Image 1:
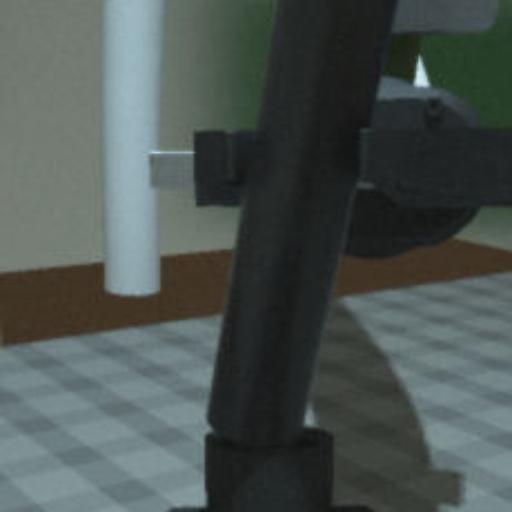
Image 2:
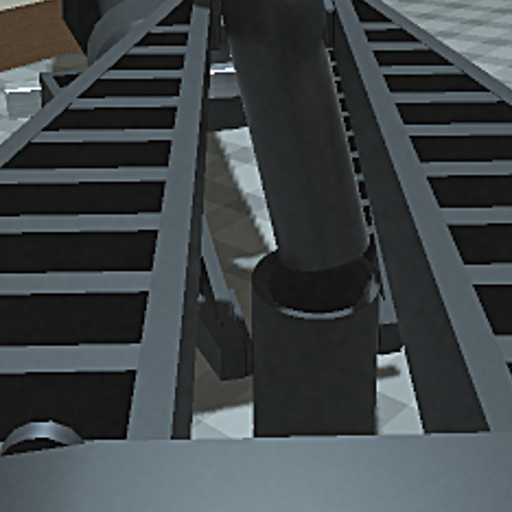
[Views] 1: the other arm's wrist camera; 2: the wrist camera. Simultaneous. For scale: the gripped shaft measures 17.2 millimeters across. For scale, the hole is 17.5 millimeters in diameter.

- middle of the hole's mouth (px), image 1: (269,437)
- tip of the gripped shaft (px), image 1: (252,431)
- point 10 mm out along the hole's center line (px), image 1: (269,382)
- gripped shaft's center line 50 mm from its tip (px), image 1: (310,134)
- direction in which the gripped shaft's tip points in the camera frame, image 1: [-0.18, 0.86, 0.48]
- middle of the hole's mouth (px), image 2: (315,278)
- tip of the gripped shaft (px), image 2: (326,255)
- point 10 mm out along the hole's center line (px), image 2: (316,230)
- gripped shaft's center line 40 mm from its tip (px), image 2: (279,51)
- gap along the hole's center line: 2.0 mm
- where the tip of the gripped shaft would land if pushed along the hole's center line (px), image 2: (325,264)
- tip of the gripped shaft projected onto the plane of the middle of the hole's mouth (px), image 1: (252,442)
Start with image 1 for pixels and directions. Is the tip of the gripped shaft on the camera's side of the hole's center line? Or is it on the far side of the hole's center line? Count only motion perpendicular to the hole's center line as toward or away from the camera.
camera's side
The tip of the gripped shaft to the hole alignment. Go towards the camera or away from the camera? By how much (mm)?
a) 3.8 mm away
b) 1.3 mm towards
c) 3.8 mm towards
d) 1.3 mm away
a
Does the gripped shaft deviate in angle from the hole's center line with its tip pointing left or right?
left
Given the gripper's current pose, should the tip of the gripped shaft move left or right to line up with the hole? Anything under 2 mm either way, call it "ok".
right
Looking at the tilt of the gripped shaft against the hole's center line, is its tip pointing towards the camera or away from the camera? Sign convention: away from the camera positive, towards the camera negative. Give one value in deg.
11
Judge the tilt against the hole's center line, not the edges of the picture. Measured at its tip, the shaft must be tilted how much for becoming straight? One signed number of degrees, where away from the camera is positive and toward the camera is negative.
-11°
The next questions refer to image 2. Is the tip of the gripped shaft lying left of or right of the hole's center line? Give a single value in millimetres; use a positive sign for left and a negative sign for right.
-1.8
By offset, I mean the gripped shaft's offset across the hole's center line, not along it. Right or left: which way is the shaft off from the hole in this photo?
It's off to the right.
